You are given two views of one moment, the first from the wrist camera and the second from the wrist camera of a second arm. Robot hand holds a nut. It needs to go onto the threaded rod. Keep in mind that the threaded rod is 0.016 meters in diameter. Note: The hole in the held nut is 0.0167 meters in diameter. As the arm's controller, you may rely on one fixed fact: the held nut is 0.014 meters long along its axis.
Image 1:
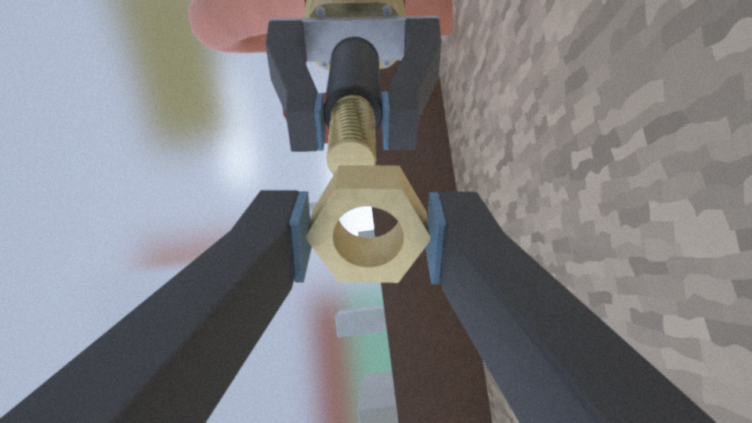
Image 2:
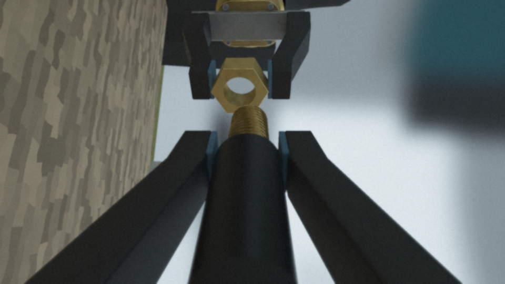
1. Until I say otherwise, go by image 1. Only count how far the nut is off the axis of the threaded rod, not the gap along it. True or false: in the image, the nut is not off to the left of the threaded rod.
True
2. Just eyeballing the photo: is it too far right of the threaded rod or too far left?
It's too far right.
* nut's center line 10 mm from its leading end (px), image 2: x=240, y=83
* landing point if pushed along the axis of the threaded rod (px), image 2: x=236, y=114
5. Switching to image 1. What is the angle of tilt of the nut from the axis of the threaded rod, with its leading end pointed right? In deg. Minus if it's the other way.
2
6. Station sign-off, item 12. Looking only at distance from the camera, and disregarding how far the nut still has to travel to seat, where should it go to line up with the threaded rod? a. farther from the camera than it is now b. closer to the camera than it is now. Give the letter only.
a
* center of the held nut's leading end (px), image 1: x=369, y=210
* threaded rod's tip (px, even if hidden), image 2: x=249, y=120
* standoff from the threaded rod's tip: 28.6 mm
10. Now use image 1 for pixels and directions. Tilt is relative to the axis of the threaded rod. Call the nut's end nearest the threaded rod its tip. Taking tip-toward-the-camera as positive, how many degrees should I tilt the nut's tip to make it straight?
9 degrees
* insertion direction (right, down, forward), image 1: [-0.02, -0.62, 0.79]
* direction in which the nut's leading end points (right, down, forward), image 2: [-0.03, 0.61, -0.79]
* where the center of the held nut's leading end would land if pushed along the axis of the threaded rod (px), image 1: x=368, y=153
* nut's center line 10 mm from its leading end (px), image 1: x=368, y=230
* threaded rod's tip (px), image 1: x=351, y=162
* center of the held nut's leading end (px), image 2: x=239, y=92
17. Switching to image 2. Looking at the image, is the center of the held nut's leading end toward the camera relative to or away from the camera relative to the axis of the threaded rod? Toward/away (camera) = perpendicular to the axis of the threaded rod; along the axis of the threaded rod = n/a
toward
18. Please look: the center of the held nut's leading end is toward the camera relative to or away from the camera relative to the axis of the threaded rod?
toward
